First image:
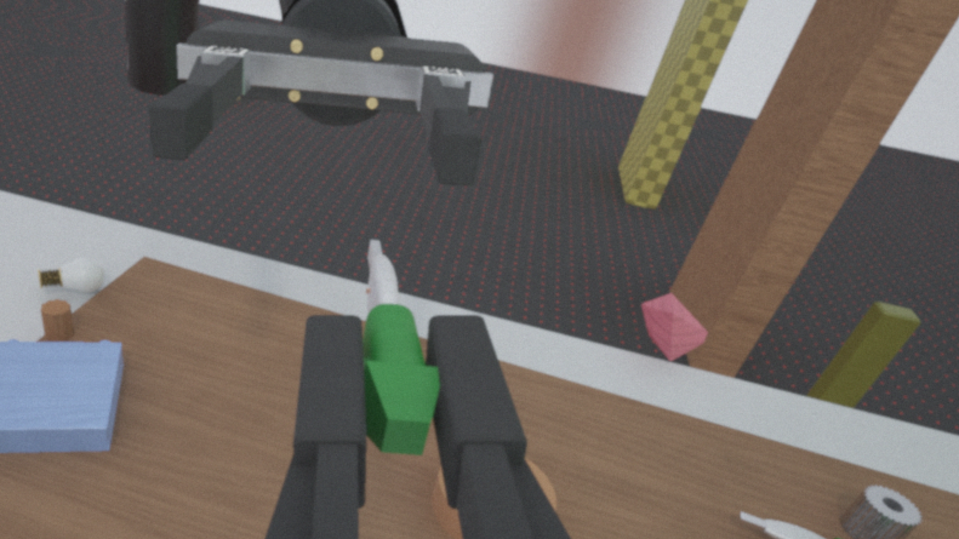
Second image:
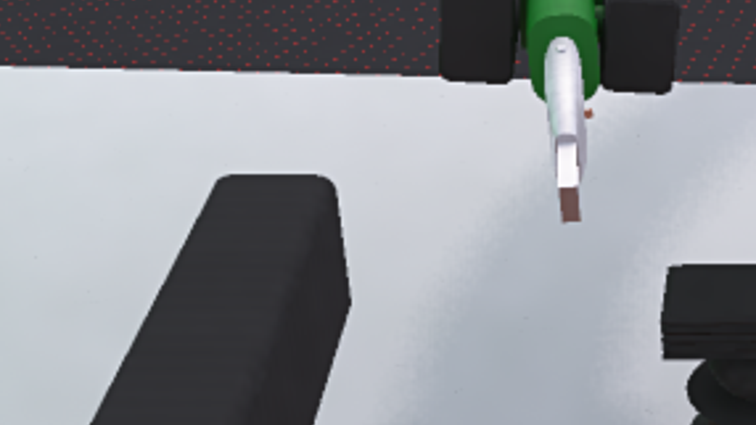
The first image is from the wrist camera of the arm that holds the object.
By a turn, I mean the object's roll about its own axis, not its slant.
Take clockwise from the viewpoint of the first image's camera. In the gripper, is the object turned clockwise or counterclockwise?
clockwise

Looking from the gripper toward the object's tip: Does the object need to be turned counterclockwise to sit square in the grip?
yes

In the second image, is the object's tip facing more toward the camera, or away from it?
toward

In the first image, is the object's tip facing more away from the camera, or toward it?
away
